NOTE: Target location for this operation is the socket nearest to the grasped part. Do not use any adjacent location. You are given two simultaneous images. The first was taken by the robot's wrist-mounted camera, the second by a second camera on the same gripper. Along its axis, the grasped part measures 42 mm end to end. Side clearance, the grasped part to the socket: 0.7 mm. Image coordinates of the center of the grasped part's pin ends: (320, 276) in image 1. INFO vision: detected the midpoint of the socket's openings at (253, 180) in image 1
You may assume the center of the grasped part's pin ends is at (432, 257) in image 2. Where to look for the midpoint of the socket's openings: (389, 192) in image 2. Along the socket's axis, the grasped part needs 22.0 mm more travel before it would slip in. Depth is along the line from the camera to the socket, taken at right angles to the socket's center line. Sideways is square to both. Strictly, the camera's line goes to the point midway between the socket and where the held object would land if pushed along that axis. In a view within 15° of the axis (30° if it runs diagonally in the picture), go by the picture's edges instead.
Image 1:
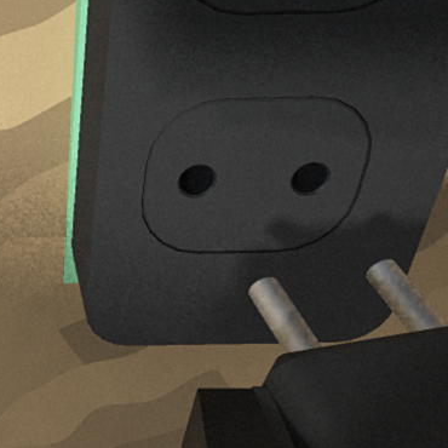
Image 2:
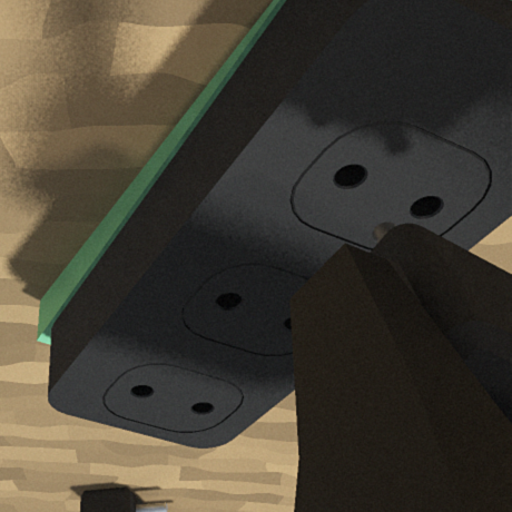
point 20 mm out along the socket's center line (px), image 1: (298, 245)
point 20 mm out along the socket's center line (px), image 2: (426, 268)
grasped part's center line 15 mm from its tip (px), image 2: (469, 309)
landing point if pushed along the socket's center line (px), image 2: (389, 172)
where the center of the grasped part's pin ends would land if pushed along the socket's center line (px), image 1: (269, 201)
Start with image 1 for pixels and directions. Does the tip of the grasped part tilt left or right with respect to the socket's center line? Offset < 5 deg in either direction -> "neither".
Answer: neither
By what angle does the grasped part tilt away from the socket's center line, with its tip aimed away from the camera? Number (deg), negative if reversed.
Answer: -17
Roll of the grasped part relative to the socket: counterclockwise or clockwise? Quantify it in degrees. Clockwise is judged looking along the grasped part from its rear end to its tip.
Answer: clockwise, 1 deg
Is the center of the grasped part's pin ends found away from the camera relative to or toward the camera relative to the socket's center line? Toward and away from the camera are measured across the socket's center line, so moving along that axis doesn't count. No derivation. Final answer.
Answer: away
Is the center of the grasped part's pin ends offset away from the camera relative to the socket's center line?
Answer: yes
